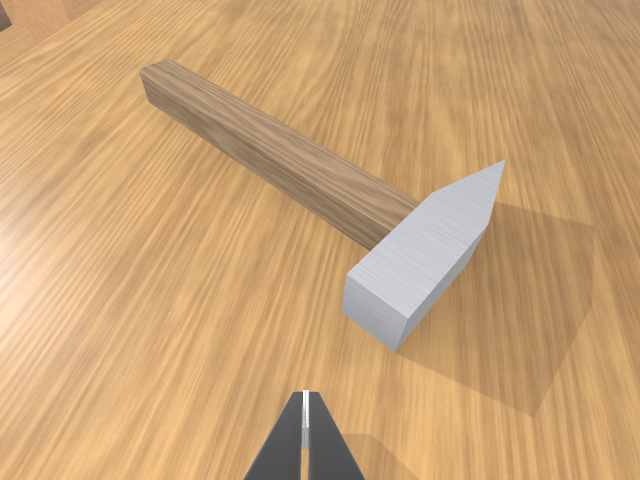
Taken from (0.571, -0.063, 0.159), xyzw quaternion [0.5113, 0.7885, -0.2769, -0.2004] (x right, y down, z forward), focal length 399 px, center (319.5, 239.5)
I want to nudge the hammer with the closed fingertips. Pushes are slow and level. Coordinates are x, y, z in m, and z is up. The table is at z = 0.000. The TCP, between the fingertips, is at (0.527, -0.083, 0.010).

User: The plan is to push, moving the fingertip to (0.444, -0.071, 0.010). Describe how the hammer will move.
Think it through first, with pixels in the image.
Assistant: The push goes from (305, 399) to (398, 249).
In the image, it goes mostly up.
The center of mass is at (406, 235). Projected to the push's height, it's at (405, 241).
The push's line passes through the center of mass.
Pushing up, through the center of mass, slides it with almost no turn.
Answer: It slides along with almost no turn.
